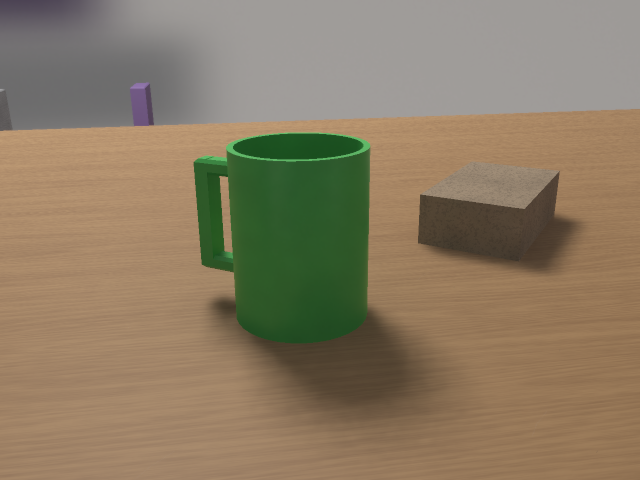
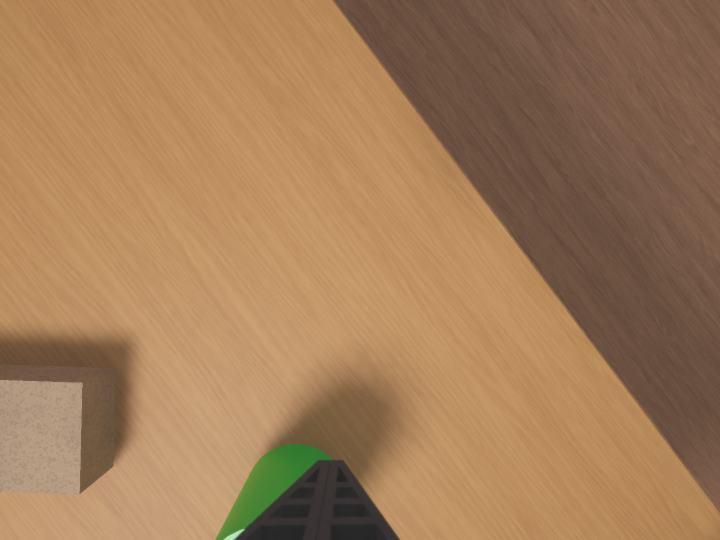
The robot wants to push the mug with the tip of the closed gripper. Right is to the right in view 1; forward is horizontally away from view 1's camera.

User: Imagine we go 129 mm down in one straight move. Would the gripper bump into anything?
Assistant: No.
